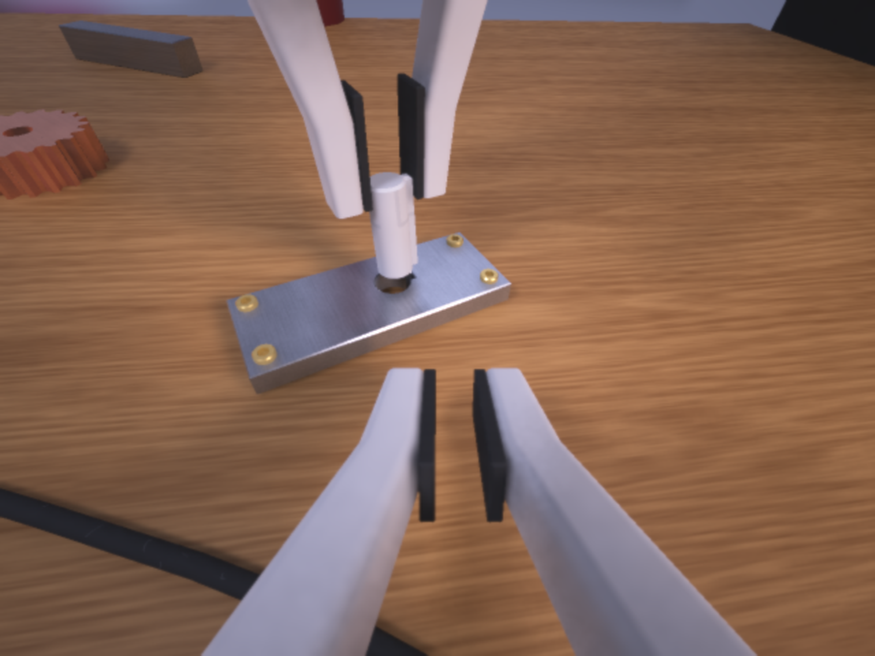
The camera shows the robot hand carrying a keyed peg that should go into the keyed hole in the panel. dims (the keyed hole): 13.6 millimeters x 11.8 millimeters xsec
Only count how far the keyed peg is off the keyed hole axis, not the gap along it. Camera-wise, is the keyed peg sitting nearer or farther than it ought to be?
farther

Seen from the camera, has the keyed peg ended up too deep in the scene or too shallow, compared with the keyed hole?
Too deep

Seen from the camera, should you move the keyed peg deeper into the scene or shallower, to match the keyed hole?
Shallower

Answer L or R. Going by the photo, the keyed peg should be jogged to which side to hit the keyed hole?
L

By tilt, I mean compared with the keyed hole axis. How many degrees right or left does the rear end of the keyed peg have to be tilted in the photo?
3.0° right.
